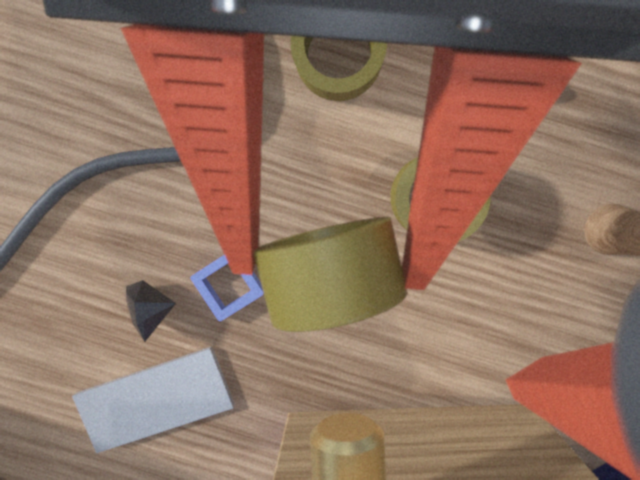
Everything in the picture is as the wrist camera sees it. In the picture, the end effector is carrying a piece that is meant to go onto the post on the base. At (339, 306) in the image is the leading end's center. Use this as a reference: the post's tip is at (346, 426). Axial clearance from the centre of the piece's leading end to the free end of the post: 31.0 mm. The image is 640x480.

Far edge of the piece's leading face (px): (338, 291)
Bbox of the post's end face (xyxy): [317, 412, 375, 442]
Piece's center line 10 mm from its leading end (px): (329, 266)
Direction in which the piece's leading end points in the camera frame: [0.23, 0.97, 0.10]
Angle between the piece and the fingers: 29°
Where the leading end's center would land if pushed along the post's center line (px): (346, 431)

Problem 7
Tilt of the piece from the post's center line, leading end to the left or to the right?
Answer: Right

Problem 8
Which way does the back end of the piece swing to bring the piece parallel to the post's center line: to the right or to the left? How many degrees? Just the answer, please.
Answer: Right, 10°

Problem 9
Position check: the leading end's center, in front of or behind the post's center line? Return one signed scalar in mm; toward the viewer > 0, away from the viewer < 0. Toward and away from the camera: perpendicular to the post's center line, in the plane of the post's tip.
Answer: +2.3

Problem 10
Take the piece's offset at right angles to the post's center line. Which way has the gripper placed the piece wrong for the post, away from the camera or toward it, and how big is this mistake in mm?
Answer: Toward the camera, 2.3 mm.

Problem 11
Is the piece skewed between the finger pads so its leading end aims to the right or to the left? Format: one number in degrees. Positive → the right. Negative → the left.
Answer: +18
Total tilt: 10°
